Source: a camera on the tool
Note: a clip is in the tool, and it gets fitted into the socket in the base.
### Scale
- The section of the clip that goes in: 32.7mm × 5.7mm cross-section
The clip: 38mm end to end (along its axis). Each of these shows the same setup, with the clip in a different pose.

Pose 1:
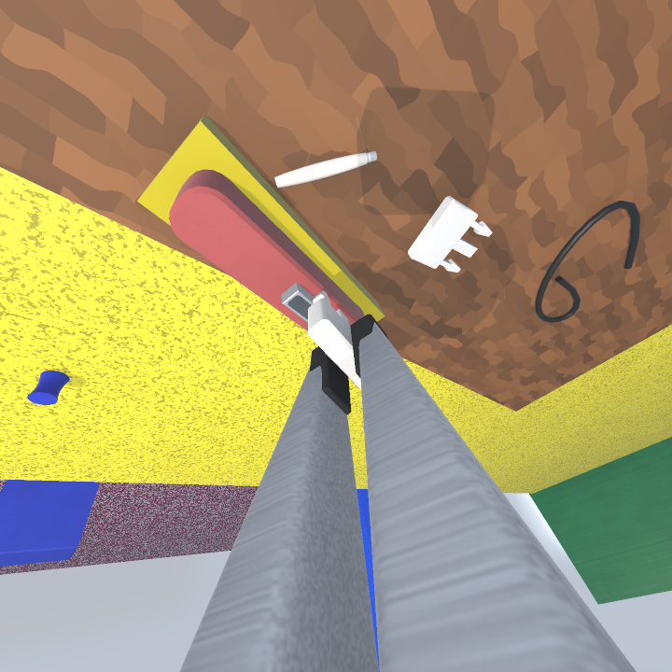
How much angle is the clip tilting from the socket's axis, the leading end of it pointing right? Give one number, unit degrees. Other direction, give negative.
3.2
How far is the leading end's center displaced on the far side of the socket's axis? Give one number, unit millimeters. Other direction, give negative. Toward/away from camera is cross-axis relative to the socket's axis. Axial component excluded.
-1.7
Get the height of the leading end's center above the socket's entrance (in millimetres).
5.1 mm

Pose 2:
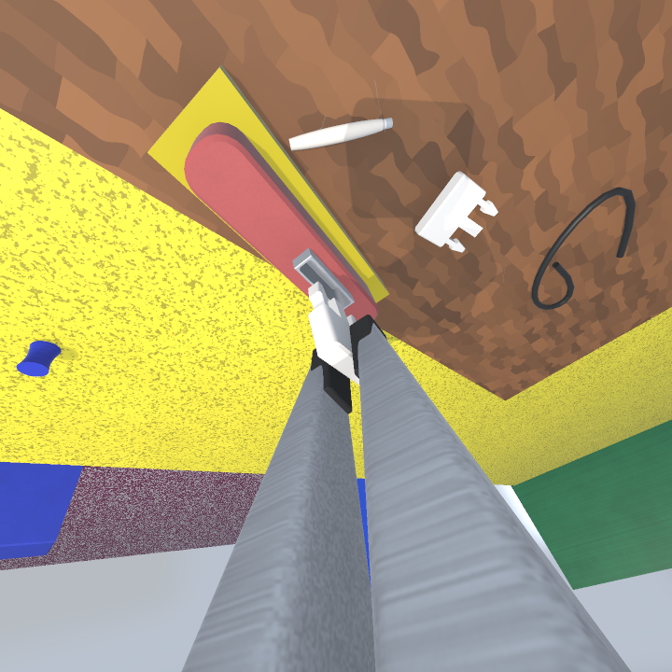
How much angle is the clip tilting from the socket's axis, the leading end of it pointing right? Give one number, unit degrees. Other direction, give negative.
0.0
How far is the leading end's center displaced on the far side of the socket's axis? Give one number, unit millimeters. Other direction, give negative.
0.0
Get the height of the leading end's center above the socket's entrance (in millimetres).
13.1 mm

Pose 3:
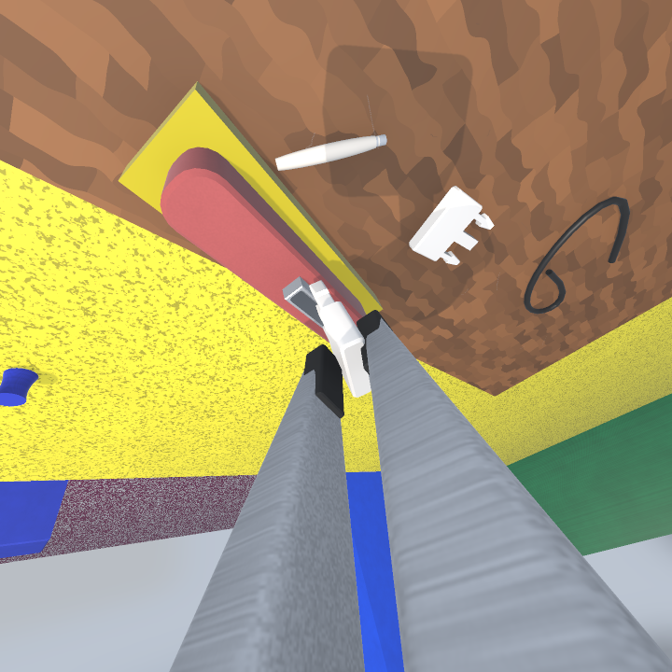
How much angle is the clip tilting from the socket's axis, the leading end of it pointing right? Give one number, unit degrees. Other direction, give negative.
-7.2
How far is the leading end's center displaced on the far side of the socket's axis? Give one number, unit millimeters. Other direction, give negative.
-4.2
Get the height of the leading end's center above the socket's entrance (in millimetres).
0.7 mm

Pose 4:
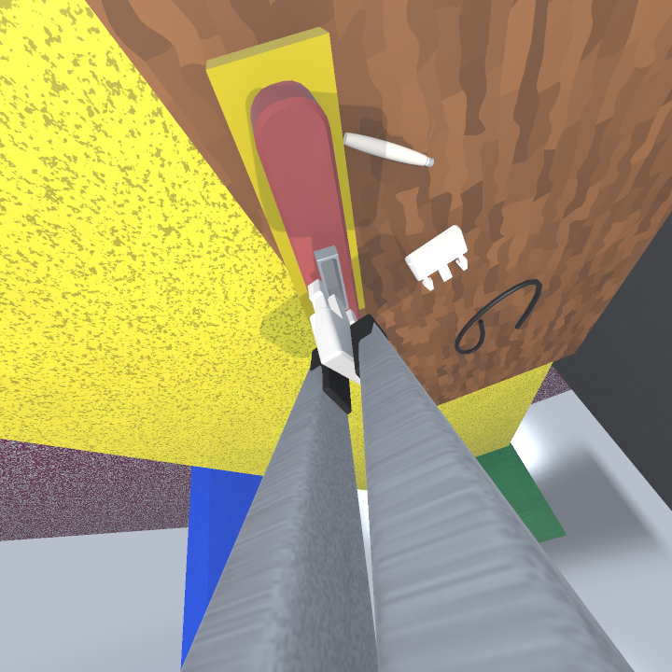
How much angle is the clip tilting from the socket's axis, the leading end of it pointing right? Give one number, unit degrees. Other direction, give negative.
-0.2
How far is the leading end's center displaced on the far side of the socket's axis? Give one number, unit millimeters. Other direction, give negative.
-5.1
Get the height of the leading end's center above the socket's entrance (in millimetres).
11.8 mm

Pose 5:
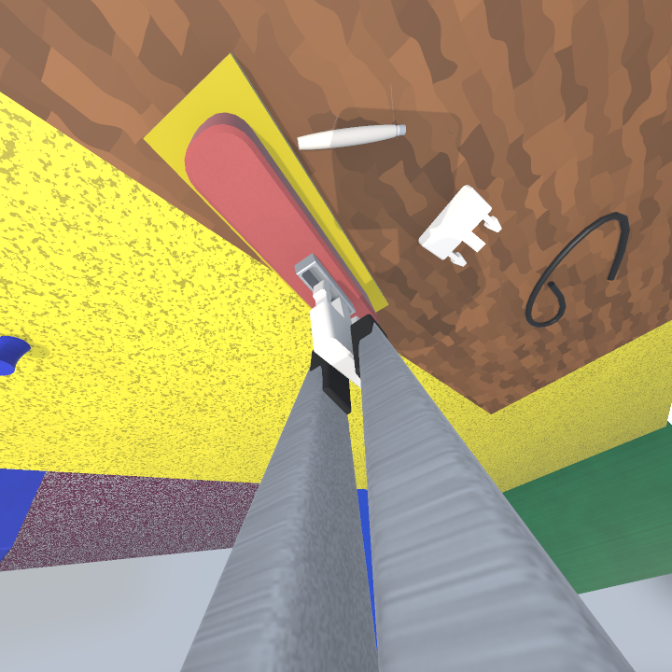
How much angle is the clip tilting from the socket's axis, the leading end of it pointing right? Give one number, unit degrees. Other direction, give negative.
4.7
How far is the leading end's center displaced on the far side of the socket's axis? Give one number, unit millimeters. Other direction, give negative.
2.8
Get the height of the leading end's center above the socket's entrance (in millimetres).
4.7 mm

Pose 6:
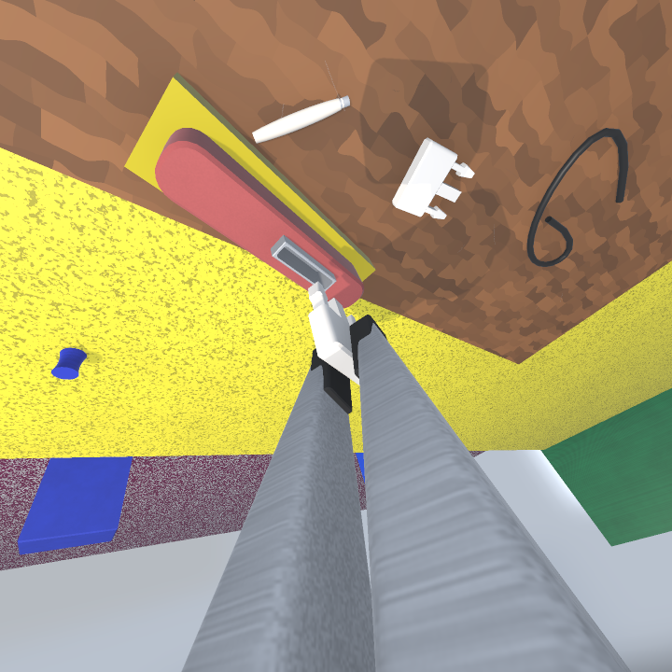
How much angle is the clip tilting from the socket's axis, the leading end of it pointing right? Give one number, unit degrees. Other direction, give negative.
1.4
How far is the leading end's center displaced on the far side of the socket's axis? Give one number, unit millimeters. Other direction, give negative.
1.6
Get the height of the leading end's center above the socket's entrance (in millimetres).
28.7 mm

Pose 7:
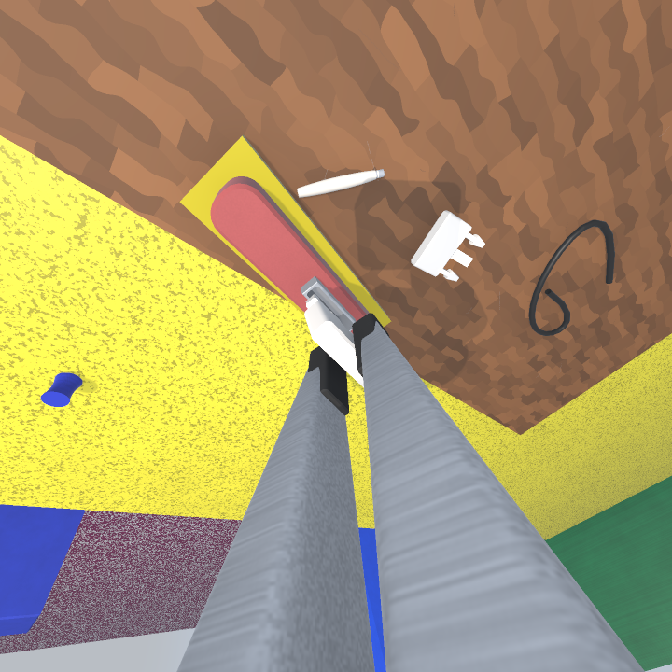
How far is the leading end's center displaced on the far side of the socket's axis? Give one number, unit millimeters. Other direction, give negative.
-6.2
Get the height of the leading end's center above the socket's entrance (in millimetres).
15.2 mm

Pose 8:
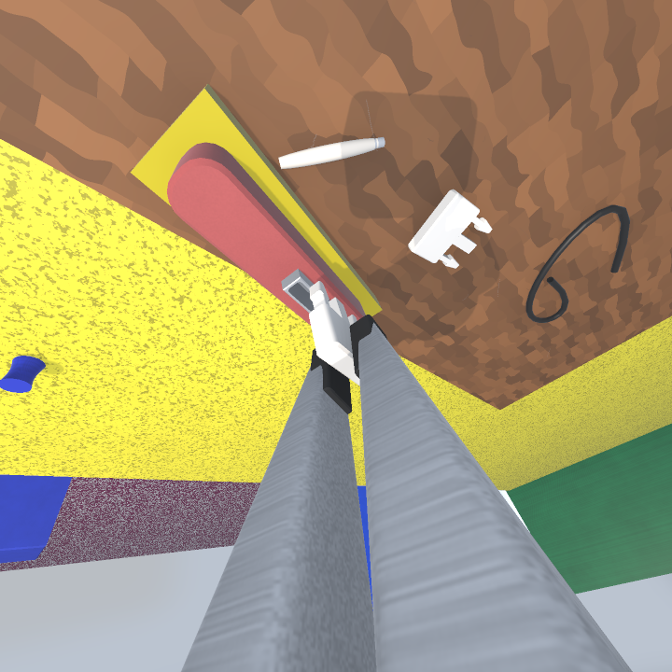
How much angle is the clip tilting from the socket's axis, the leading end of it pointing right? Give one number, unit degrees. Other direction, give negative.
1.2
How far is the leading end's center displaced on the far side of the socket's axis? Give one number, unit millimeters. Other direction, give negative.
-3.4
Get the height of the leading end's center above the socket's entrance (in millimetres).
5.1 mm
